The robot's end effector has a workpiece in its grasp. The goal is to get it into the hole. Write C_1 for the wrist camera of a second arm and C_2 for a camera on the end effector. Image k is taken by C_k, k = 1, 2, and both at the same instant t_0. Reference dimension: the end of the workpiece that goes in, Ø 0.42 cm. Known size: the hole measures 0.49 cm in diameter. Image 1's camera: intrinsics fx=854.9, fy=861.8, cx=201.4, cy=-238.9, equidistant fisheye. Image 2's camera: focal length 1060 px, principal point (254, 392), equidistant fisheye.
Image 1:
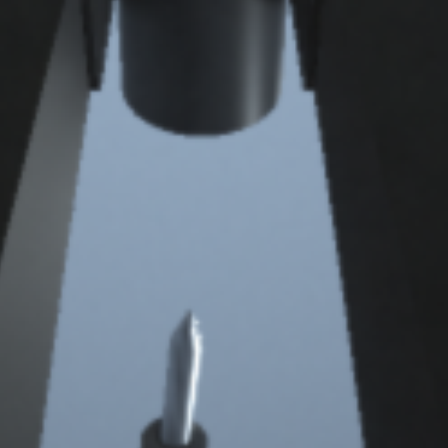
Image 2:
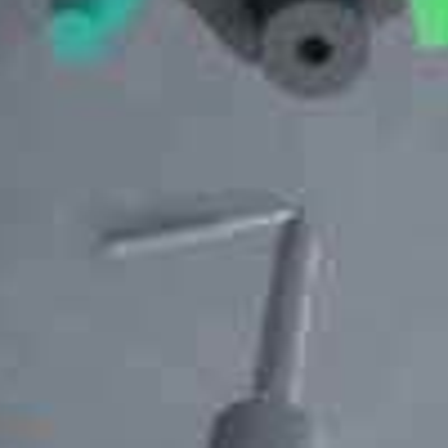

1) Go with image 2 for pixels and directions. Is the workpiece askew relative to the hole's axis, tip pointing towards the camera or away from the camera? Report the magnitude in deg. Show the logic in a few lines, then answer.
If it were straight, the workpiece would be seen about 36° from end-on
It's seen about 36° from end-on
Its rear end leans 36 - 36 = 0°
So: 0°
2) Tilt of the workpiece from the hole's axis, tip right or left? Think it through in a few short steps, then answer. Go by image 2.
Tip at (301, 206)
30 mm back along its center line: (272, 408)
If it were straight, that would be at (299, 409)
The difference has a component of 27.3 px left
At about 11.34 px/mm, that's 27.3 / 11.34 = 2.4 mm
Its rear end leans asin(2.4 / 30) = 5° that way, so its tip points right
So: Right
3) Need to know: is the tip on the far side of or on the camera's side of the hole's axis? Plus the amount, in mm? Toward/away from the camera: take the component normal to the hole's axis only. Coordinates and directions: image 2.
0.0 mm
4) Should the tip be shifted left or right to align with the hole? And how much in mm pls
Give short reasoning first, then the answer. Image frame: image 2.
Tip at (301, 206), hole at (313, 50)
Gap along the axis ≈ 36.3 mm
Pushed straight in, it lands at (301, 51)
Its miss has a component of 11.9 px left
Scale that way ≈ 7.35 px/mm
Offset = 11.9 / 7.35 = 1.6 mm
So: Right, 1.6 mm
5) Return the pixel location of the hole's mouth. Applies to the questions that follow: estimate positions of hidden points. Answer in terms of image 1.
(201, 87)
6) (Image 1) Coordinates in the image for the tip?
(189, 312)
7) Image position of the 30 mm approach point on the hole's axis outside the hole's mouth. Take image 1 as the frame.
(201, 278)
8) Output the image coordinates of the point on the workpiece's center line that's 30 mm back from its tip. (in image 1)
(175, 430)
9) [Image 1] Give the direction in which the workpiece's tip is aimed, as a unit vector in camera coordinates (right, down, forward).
[0.07, -0.96, -0.26]
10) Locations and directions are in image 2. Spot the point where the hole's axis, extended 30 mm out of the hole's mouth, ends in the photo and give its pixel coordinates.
(315, 173)
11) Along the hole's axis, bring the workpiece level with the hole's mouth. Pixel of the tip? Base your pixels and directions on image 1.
(186, 90)
